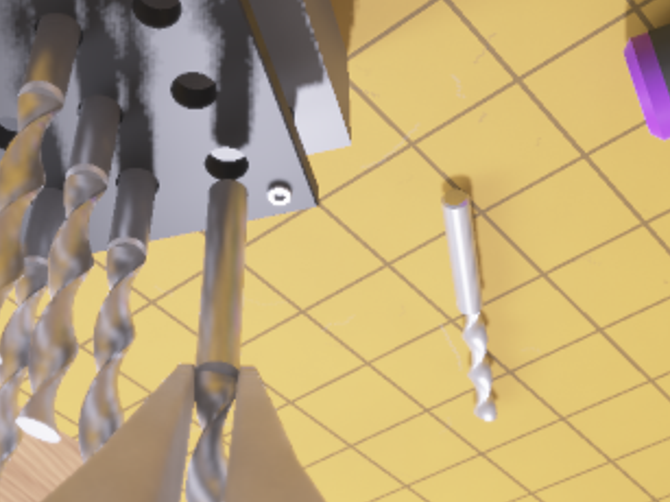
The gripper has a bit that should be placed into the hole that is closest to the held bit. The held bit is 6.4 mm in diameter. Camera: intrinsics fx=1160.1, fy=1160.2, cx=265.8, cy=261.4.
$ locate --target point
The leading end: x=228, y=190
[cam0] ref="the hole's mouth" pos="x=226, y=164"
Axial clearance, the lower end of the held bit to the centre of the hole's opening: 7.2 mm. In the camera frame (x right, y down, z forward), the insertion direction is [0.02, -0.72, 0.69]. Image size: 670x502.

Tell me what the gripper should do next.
Swing the bit's rear end 3 degrees closer to the camera, pivoting on its leading end. Shift the bit 0.7 mm left and 0.8 mm farther from the camera. Then slide it straight in.
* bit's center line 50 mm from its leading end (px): x=211, y=456
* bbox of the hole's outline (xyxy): [204, 147, 248, 181]
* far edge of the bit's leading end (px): x=227, y=201
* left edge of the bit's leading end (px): x=212, y=189
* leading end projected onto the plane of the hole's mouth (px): x=230, y=161
